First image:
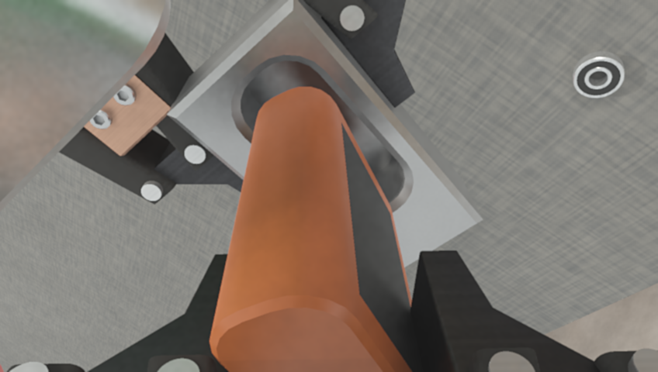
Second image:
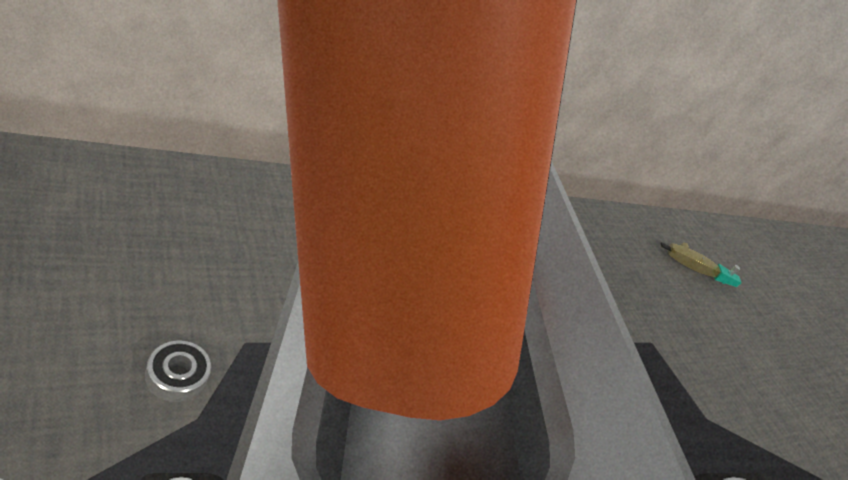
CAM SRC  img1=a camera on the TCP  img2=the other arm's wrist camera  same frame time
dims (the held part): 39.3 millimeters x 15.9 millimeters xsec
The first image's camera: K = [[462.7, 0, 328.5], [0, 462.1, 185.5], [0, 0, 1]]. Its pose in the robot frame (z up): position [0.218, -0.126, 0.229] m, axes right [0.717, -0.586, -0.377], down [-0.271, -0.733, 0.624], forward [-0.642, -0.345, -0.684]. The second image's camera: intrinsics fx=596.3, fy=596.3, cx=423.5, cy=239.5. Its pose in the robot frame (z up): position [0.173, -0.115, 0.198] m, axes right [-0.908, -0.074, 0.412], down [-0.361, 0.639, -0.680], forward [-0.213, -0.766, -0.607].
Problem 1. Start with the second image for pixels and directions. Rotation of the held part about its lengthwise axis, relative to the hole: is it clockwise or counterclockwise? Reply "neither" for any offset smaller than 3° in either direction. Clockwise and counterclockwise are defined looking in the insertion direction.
clockwise
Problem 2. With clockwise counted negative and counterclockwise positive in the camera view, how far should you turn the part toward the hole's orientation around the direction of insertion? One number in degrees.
+14°
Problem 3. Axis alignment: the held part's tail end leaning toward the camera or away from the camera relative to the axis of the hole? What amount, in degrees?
away, 1°
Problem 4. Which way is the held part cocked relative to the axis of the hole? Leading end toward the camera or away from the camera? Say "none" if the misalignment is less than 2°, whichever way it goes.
none
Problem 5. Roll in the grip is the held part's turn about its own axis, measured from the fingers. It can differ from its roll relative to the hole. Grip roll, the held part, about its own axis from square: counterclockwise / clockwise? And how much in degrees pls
counterclockwise, 26°
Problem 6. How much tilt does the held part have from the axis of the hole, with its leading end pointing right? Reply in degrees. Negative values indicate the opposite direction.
-2
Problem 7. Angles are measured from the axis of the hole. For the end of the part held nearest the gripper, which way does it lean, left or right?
right
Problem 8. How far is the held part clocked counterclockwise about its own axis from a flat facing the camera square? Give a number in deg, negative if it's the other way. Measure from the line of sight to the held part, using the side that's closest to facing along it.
-10
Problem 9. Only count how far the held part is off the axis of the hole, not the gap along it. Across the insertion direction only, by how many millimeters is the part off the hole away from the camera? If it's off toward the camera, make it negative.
+2 mm
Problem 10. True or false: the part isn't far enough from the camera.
False
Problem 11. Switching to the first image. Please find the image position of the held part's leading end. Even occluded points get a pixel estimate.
x=329, y=172
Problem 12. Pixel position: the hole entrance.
x=327, y=150
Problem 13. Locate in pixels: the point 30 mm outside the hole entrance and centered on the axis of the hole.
x=337, y=246
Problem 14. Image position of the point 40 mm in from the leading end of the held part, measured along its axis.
x=337, y=341
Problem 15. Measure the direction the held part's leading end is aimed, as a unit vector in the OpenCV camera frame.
[-0.03, -0.58, 0.81]
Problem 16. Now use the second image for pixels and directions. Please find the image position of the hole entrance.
x=431, y=317
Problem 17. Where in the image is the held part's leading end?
x=447, y=266
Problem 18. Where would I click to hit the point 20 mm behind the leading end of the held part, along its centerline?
x=462, y=49
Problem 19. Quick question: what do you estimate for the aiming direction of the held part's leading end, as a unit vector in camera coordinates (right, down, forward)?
[-0.04, 0.86, 0.51]
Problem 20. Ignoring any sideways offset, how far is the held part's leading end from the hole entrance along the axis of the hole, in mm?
5 mm
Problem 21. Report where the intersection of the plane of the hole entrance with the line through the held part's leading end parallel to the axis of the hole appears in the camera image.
x=446, y=305
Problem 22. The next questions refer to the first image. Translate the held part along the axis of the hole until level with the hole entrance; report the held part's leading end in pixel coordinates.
x=328, y=160
